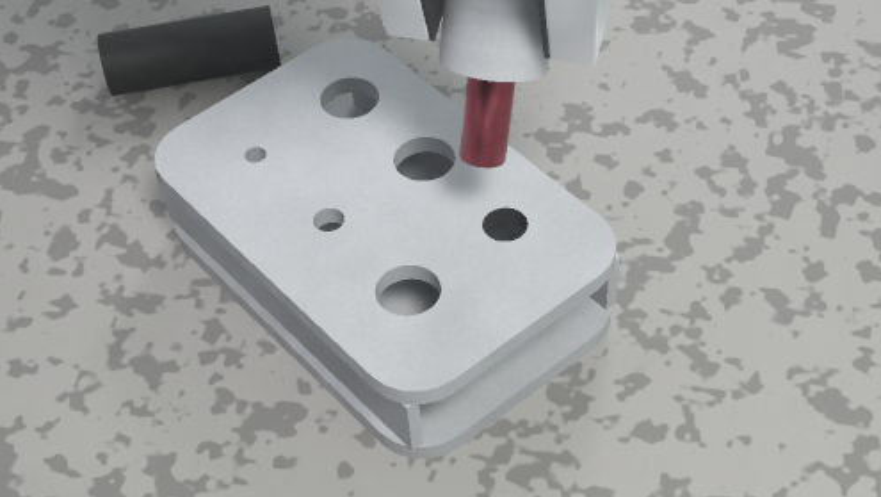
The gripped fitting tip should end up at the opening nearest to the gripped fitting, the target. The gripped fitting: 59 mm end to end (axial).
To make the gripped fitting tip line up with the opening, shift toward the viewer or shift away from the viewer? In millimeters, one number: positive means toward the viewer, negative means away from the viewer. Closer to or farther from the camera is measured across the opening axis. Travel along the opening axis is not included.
2

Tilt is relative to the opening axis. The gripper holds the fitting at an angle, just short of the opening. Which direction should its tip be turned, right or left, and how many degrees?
Right, 7.9 degrees

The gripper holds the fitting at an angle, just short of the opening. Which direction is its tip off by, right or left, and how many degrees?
Left, 7.9 degrees

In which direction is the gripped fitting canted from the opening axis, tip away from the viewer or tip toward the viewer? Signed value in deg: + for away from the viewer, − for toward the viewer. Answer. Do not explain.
-23.2
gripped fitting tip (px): (482, 159)
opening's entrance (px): (505, 224)
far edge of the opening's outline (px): (504, 207)
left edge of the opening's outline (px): (482, 225)
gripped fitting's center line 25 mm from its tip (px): (496, 35)
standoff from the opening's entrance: 17 mm
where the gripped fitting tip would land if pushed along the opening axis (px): (484, 217)
